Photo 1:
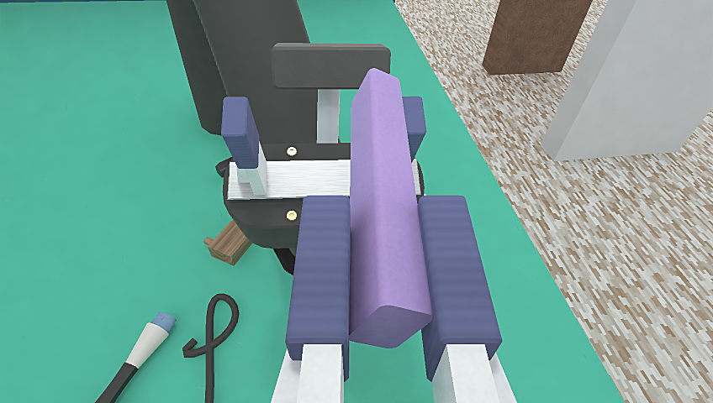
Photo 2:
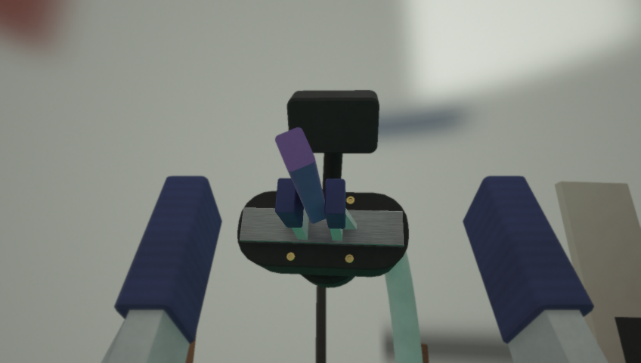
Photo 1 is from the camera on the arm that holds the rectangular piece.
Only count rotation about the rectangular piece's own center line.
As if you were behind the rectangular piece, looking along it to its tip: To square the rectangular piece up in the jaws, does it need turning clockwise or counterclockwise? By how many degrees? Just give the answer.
25° counterclockwise
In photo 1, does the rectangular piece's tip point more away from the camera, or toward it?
away
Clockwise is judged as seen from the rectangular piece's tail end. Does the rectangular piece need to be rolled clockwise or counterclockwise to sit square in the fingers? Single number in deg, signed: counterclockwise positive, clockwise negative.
25
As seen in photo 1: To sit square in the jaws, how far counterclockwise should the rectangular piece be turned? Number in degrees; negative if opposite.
25
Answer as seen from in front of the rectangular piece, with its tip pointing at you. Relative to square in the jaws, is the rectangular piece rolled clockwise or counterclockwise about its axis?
counterclockwise
